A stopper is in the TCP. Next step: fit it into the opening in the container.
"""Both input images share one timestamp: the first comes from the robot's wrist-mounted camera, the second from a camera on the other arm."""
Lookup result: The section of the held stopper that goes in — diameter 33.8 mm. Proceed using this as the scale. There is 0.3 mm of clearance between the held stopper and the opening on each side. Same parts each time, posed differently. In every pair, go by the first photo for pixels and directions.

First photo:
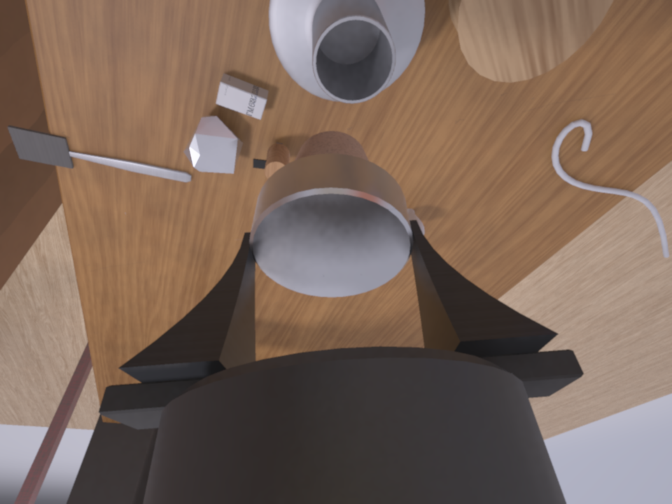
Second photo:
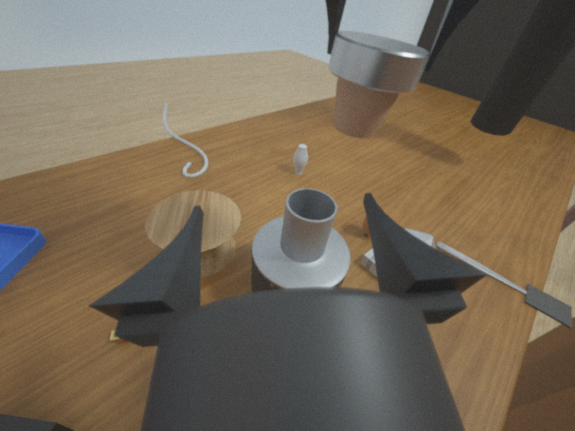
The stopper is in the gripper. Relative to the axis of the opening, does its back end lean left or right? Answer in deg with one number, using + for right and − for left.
-2
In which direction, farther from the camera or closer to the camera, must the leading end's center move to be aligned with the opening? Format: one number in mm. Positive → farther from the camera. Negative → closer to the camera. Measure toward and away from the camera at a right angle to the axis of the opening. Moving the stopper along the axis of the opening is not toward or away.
-12.0
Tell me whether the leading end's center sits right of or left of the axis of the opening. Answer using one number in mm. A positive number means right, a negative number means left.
-13.8
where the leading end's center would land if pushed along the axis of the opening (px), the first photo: [327, 94]

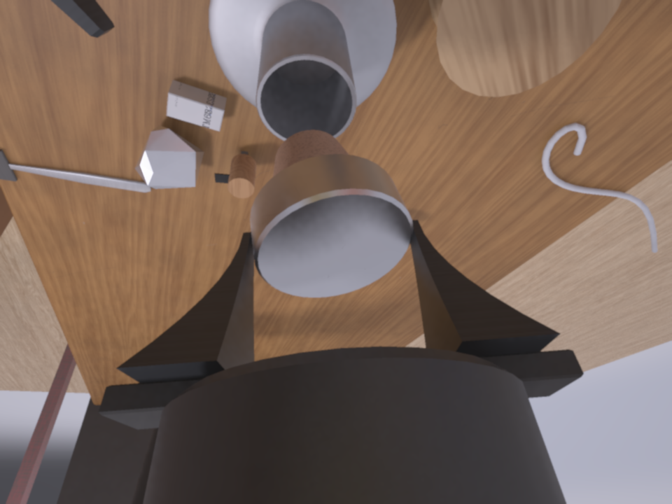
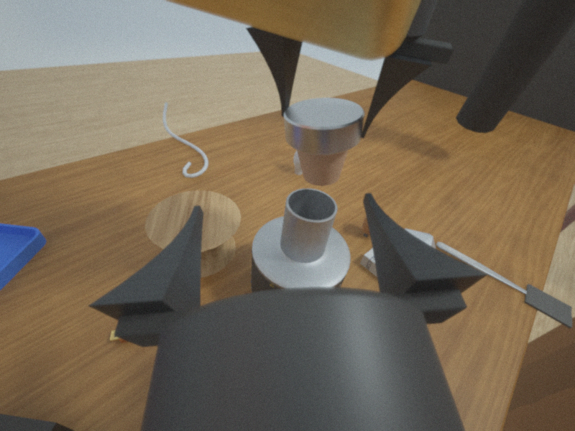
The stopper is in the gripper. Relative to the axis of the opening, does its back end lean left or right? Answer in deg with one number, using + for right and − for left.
+9
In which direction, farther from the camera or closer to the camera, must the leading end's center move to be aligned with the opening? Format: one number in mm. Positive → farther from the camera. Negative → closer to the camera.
-10.5
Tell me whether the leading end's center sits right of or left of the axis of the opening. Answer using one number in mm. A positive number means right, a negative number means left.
+0.3
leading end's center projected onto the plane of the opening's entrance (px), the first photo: [308, 129]
